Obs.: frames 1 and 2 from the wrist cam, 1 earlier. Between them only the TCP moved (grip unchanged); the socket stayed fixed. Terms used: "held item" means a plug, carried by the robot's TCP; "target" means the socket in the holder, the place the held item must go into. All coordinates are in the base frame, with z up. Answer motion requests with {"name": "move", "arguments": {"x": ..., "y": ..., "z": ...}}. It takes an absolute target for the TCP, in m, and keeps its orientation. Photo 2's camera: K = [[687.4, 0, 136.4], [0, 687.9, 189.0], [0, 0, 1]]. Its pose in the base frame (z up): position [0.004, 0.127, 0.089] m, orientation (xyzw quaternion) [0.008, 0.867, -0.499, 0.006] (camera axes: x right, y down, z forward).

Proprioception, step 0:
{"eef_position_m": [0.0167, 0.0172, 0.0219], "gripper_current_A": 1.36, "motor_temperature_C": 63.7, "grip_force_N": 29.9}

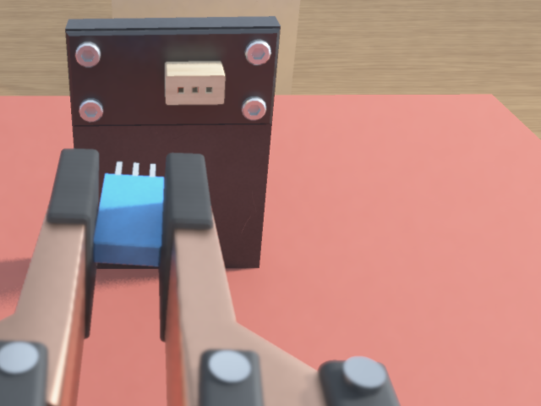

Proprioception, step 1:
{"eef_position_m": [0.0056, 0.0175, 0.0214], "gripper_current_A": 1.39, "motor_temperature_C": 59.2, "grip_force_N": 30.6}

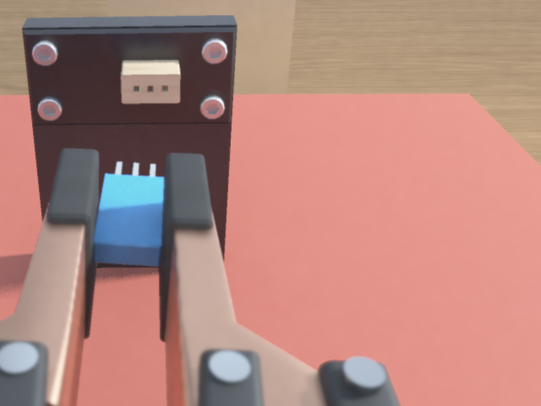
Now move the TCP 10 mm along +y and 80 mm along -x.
{"name": "move", "arguments": {"x": -0.0744, "y": 0.0275, "z": 0.0214}}
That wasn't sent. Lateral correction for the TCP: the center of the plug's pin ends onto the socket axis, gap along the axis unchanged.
{"name": "move", "arguments": {"x": 0.0025, "y": 0.0176, "z": 0.0243}}
